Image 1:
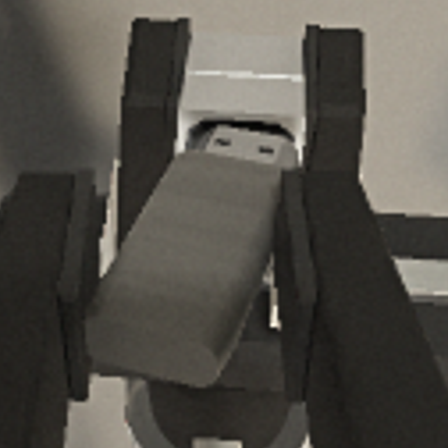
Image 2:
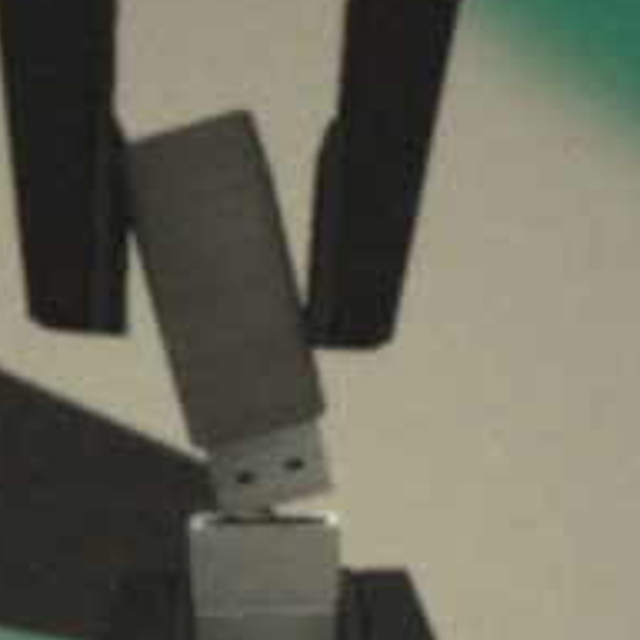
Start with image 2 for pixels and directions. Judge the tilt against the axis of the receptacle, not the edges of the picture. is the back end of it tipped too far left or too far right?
left
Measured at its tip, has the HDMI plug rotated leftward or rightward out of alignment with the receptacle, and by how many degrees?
Rightward, 14°
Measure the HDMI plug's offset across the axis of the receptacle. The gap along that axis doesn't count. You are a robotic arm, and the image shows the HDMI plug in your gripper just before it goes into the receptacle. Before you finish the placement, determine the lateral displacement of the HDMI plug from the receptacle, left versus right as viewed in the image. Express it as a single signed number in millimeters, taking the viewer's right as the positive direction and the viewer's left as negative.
+1.7 mm
